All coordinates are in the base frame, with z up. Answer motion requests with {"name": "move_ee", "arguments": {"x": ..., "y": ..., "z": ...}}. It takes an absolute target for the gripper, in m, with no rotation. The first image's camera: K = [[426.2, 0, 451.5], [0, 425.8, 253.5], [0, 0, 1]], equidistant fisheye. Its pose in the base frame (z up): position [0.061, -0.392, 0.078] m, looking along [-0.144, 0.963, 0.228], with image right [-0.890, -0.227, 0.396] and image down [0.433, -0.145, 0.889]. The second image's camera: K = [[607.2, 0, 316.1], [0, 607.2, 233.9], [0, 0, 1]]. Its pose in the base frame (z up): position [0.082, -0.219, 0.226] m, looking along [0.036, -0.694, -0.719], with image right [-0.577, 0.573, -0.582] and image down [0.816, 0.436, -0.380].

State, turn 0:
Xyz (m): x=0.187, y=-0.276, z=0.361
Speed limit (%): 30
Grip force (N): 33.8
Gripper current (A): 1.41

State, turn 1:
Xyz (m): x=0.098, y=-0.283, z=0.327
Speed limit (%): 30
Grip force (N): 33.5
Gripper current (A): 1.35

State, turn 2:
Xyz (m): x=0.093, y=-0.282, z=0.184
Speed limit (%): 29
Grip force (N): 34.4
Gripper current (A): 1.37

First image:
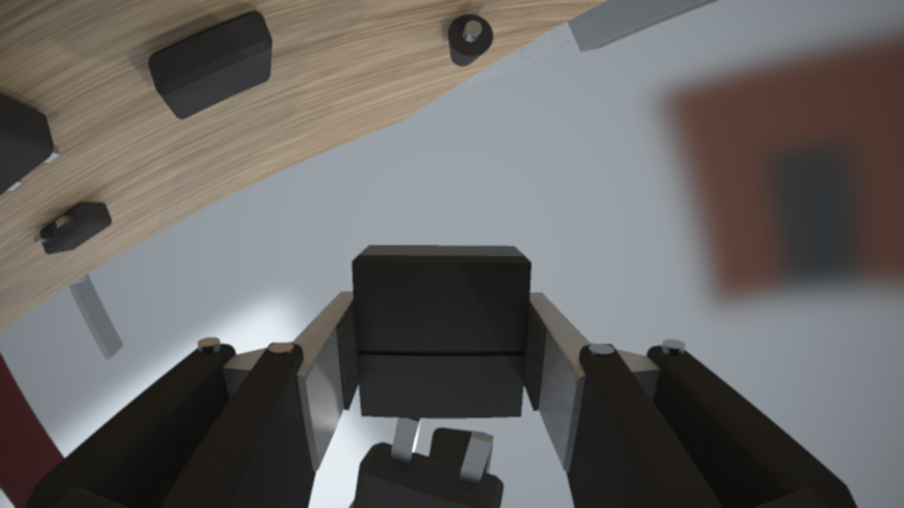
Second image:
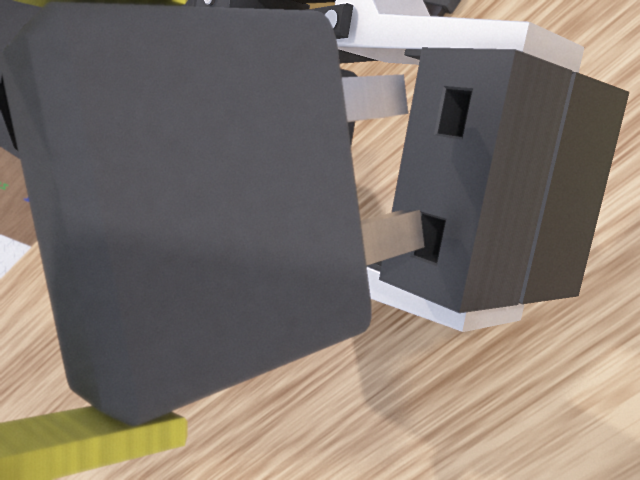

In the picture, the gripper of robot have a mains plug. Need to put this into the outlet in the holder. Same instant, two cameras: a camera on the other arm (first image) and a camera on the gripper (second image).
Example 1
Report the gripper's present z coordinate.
0.184 m

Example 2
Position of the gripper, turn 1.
x=0.098, y=-0.283, z=0.327
